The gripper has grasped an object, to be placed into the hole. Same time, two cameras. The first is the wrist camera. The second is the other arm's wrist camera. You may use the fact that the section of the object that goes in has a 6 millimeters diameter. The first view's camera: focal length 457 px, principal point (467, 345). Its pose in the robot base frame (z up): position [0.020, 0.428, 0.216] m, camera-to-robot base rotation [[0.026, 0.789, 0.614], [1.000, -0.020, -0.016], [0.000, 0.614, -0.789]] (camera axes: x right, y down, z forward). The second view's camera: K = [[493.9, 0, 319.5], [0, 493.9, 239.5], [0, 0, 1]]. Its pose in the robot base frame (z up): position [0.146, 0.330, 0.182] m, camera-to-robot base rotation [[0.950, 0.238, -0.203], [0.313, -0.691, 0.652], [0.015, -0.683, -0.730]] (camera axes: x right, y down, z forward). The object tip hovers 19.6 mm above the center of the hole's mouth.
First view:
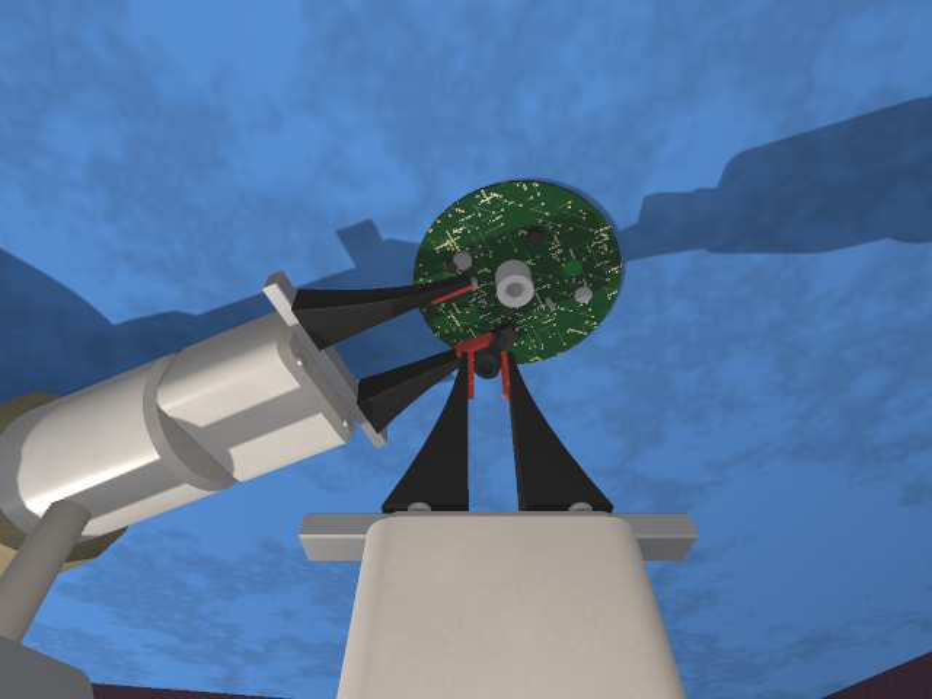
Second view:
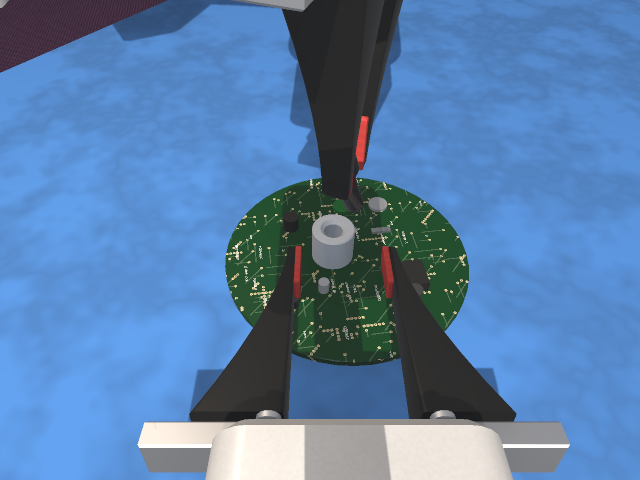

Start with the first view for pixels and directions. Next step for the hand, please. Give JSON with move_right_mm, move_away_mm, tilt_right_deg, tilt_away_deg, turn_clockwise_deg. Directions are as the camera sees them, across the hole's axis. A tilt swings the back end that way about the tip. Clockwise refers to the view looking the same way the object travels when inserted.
{"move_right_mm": 8.1, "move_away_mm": -7.1, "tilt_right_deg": 14, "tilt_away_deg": 13, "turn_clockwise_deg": 0}
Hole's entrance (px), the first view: (515, 292)
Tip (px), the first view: (500, 338)
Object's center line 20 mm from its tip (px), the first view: (487, 364)
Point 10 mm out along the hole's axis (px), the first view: (517, 306)
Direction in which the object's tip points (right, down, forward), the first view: [0.27, -0.44, 0.86]
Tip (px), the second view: (354, 205)
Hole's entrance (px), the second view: (333, 228)
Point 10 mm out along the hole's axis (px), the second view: (334, 207)
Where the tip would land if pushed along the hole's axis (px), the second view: (350, 248)
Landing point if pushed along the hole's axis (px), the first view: (497, 309)

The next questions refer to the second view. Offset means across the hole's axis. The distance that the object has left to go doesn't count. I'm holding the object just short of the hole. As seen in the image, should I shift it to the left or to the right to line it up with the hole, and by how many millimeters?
To the left, 6.2 mm

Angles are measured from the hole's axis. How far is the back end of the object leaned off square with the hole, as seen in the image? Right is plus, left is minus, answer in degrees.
-14.0°

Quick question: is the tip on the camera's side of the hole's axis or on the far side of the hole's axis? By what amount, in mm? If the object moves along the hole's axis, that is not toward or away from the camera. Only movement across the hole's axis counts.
Camera's side, 8.8 mm
